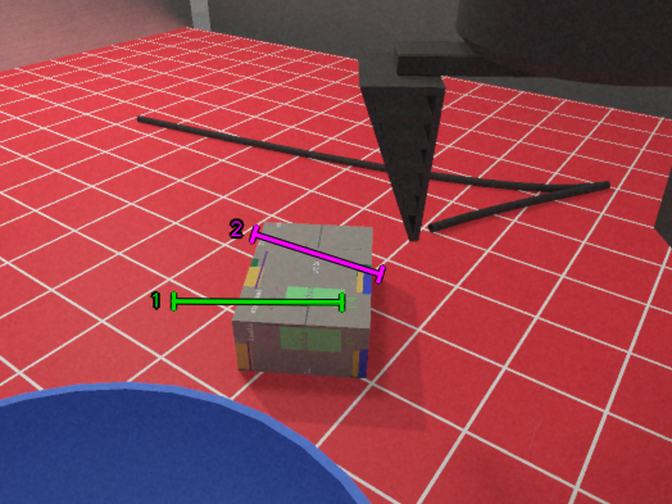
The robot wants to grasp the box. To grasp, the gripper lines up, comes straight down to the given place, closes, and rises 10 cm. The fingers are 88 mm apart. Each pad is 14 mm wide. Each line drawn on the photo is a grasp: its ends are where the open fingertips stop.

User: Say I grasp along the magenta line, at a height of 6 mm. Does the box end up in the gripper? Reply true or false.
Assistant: false
